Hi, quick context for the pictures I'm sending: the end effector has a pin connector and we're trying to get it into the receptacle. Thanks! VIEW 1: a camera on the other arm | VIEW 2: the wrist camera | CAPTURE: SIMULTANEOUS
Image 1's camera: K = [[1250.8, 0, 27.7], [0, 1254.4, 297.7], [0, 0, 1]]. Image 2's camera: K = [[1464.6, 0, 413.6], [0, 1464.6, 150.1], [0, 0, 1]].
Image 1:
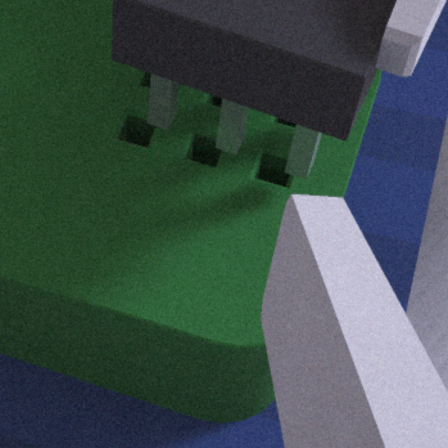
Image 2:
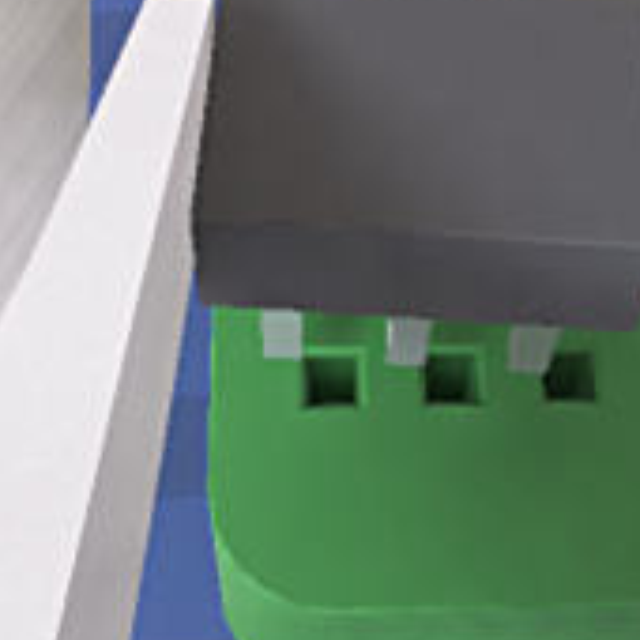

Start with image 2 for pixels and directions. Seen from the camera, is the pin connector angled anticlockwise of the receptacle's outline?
No
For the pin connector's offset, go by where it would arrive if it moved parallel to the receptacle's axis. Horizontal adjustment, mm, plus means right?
4.6 mm
